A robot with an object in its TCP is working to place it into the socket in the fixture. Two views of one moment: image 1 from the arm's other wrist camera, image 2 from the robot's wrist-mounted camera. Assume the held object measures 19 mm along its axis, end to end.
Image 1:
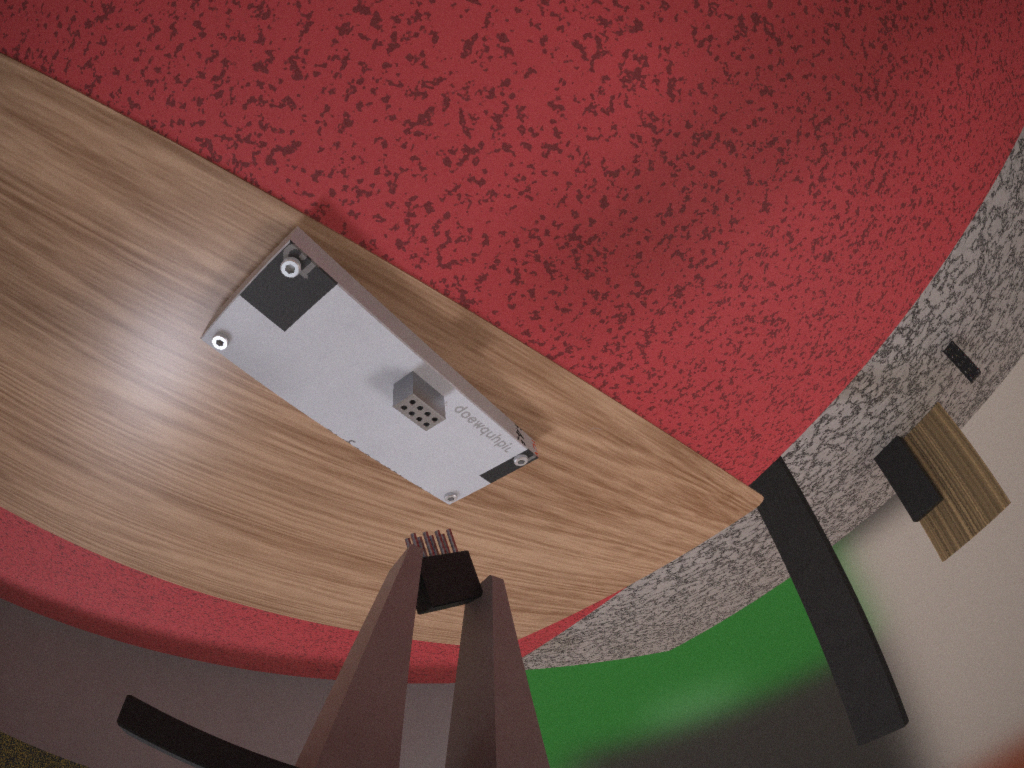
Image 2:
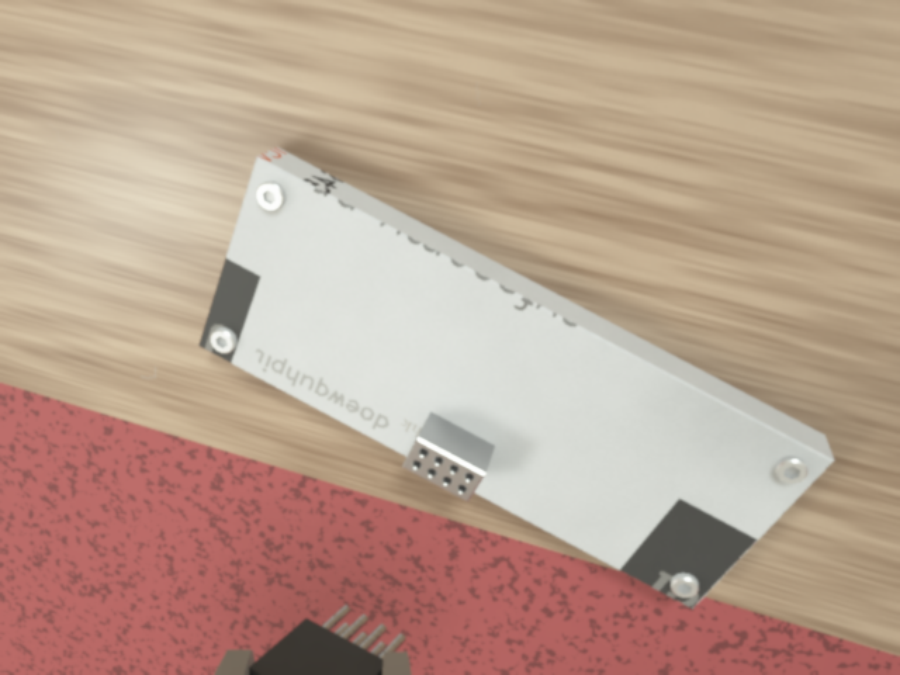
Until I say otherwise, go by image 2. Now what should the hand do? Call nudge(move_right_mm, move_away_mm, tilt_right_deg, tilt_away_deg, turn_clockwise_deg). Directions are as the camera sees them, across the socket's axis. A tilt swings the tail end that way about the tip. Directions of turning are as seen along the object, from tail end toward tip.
nudge(0.3, -0.7, 18, 0, 23)
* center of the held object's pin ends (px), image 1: (428,534)
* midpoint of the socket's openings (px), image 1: (419,414)
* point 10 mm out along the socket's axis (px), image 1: (420,438)
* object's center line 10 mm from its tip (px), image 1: (439,570)
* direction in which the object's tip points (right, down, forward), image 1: [-0.35, -0.80, 0.49]
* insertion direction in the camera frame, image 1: [-0.16, -0.68, 0.72]
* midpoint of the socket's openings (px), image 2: (442,471)
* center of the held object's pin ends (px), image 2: (373,632)
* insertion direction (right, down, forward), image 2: [0.25, -0.44, 0.86]
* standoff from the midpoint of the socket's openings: 43 mm
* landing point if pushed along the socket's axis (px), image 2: (440,473)
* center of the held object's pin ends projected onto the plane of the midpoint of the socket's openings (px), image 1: (421,413)
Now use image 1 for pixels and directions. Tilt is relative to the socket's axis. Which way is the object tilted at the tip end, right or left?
Left
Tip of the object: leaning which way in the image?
Left
